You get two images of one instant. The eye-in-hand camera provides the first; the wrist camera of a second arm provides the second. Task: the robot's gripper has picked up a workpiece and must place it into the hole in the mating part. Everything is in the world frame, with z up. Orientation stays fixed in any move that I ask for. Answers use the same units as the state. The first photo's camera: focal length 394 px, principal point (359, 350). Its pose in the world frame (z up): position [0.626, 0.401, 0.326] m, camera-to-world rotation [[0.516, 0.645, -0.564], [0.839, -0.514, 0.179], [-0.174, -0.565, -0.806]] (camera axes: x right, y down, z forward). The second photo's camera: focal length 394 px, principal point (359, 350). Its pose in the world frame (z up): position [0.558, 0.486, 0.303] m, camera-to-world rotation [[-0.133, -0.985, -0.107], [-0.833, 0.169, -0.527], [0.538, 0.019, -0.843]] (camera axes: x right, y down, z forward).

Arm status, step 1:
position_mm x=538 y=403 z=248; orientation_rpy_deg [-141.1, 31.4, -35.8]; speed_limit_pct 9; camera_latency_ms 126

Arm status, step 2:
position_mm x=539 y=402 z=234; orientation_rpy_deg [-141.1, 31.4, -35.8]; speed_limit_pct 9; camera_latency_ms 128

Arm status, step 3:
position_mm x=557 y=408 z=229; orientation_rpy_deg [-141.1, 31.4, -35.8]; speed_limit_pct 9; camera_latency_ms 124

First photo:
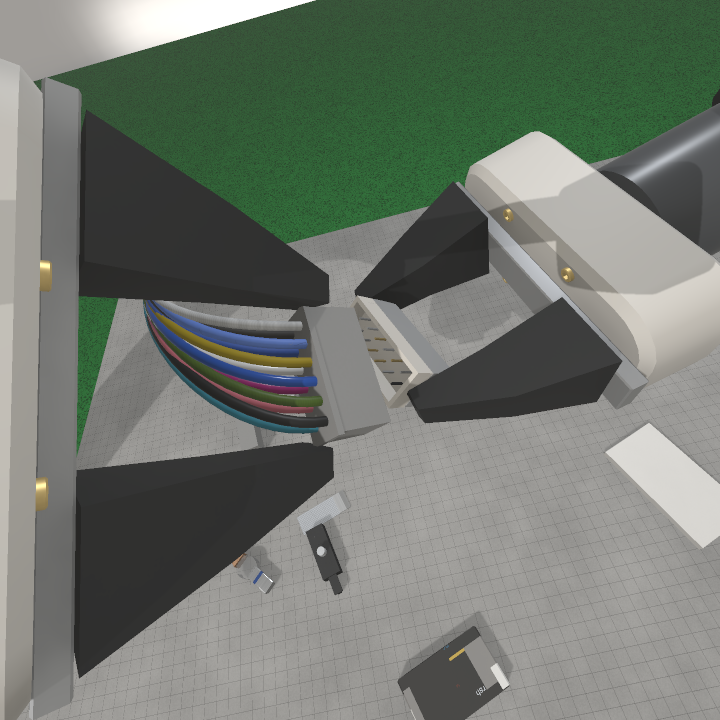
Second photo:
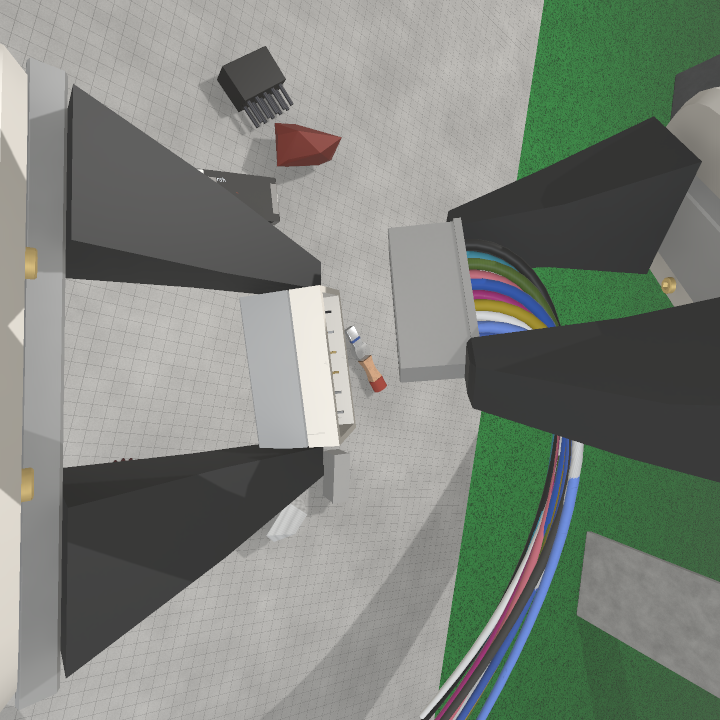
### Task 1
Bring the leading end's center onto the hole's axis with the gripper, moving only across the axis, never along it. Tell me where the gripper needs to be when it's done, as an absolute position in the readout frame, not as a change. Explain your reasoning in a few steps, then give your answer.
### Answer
Now at x=557 y=408 z=229
Move by x=-14 y=-1 z=-1
x: 557 - 14 = 543
y: 408 - 1 = 407
z: 229 - 1 = 228
Answer: x=543 y=407 z=228
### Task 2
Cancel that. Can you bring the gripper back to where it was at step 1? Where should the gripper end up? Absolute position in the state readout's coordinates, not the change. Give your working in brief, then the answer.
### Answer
Now at x=557 y=408 z=229
Move by x=-19 y=-5 z=19
x: 557 - 19 = 538
y: 408 - 5 = 403
z: 229 + 19 = 248
Answer: x=538 y=403 z=248
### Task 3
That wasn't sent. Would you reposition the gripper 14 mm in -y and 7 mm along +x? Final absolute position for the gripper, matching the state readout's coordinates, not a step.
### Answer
x=564 y=394 z=229
